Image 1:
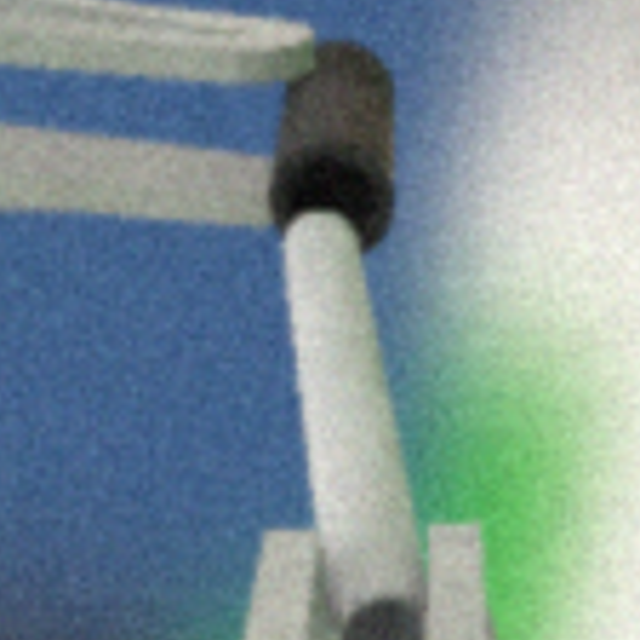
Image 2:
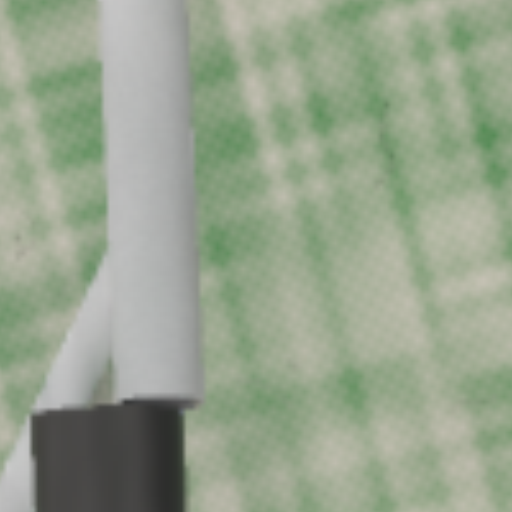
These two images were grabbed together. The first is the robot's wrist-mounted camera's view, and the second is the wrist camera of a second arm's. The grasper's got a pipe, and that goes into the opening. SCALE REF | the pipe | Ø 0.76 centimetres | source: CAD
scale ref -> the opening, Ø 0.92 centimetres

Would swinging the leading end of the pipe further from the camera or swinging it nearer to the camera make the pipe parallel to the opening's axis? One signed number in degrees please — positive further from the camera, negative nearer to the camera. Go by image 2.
5
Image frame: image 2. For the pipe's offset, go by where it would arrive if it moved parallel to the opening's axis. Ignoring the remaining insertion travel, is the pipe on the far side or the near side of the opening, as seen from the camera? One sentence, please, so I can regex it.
It is on the near side.
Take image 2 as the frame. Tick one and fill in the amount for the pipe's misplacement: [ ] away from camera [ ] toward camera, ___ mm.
Toward camera, 1.6 mm
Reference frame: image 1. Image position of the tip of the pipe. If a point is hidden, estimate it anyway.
(320, 247)
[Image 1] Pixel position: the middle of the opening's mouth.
(331, 202)
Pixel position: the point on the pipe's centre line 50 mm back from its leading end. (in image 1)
(352, 441)
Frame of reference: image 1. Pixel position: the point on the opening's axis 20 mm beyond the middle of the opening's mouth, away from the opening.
(326, 267)
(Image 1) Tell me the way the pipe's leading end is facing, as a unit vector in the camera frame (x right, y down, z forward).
[-0.20, -0.44, 0.87]
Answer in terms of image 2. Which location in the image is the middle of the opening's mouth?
(106, 413)
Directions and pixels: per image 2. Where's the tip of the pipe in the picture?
(160, 404)
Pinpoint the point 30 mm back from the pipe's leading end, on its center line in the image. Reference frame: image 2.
(145, 56)
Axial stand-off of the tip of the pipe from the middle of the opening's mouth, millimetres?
0.5 mm
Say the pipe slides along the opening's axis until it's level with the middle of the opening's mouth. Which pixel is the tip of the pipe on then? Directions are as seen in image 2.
(160, 409)
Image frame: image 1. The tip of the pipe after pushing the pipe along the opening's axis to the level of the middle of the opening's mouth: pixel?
(320, 245)
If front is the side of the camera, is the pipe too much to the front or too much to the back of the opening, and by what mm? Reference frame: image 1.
Too much to the back, 4.8 mm.
